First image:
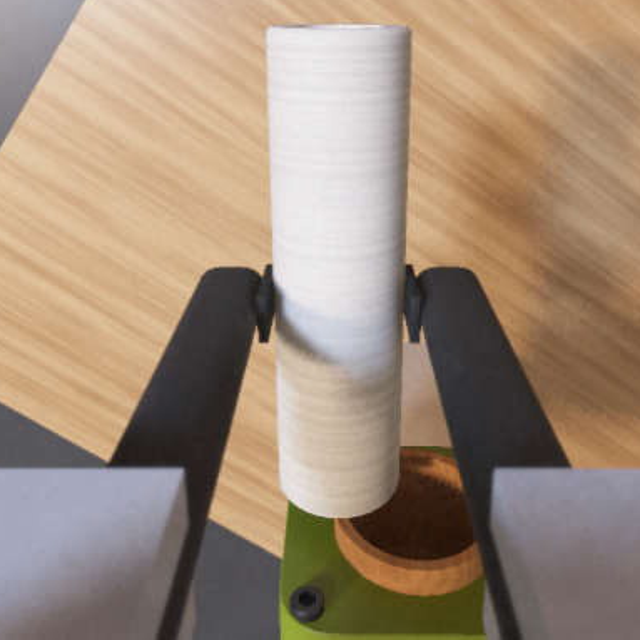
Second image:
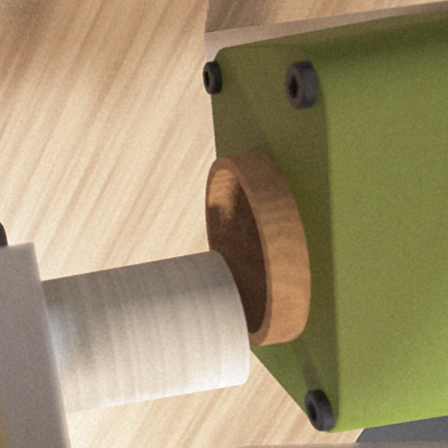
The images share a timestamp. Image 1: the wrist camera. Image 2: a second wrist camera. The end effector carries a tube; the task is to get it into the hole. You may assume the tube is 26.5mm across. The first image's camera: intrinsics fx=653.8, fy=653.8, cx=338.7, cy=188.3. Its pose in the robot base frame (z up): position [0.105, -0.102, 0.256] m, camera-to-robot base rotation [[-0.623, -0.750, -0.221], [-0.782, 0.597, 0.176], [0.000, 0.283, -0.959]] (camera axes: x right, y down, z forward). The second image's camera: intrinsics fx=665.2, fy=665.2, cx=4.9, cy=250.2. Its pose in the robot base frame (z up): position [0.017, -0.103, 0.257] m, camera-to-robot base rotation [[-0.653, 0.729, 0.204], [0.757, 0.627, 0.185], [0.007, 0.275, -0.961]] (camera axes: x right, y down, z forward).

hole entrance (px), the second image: (234, 251)
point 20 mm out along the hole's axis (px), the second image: (123, 270)
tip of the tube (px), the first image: (339, 472)
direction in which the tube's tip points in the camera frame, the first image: [0.00, 0.96, 0.28]
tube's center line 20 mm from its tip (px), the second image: (124, 334)
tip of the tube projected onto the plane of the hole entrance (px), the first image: (339, 474)
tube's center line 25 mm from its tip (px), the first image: (339, 373)
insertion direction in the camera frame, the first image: [-0.01, 0.96, 0.28]
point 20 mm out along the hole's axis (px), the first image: (419, 420)
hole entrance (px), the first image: (415, 502)
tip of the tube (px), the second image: (225, 316)
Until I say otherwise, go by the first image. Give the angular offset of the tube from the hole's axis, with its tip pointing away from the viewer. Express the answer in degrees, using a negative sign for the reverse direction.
0
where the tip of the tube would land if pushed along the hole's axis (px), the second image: (226, 316)
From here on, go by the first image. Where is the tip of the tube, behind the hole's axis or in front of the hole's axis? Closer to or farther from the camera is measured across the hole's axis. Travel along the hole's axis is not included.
behind
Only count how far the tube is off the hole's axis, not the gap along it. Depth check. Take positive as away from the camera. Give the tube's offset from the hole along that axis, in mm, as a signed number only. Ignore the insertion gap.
+7
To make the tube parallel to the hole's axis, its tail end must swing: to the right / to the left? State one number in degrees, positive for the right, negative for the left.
1
